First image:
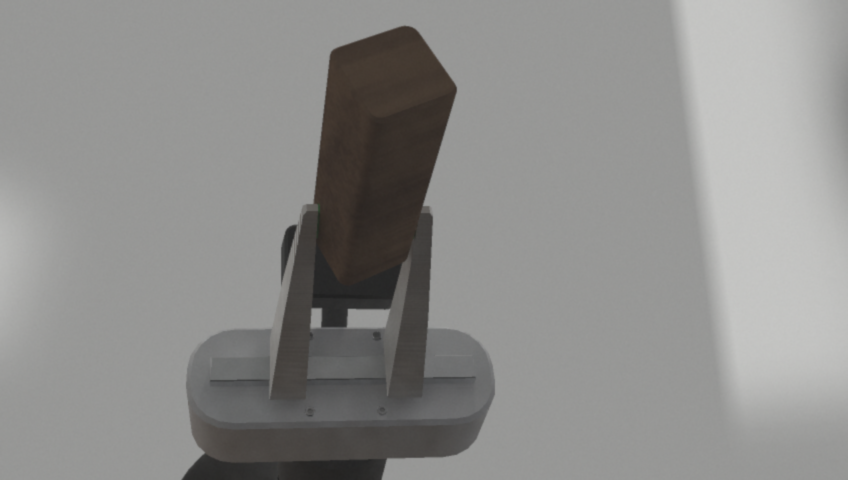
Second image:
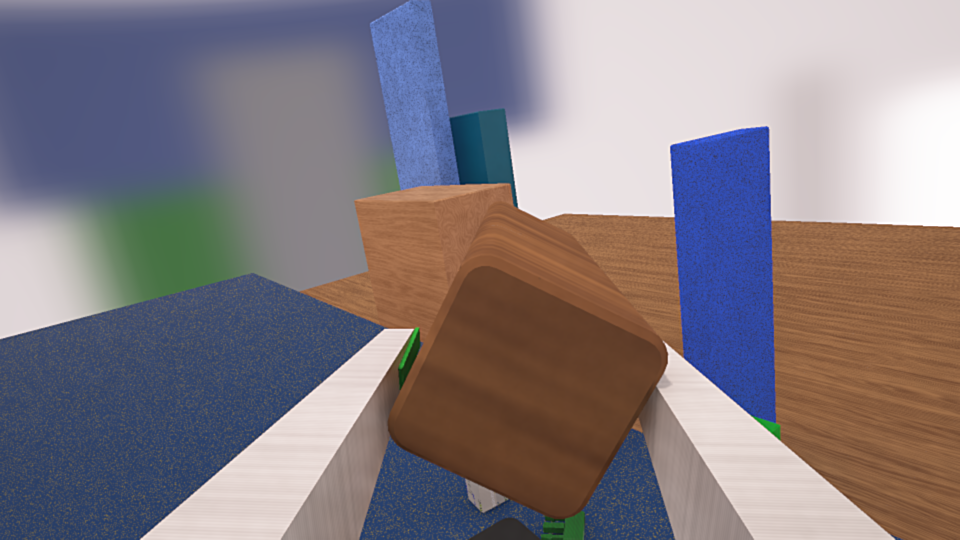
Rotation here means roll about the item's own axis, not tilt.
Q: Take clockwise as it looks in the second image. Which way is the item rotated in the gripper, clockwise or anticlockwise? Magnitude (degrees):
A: clockwise, 26 degrees
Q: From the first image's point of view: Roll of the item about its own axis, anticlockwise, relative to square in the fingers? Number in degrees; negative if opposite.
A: 26
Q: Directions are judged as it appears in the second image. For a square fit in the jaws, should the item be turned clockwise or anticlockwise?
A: anticlockwise
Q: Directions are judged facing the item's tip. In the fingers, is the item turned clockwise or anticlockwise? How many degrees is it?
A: anticlockwise, 26 degrees
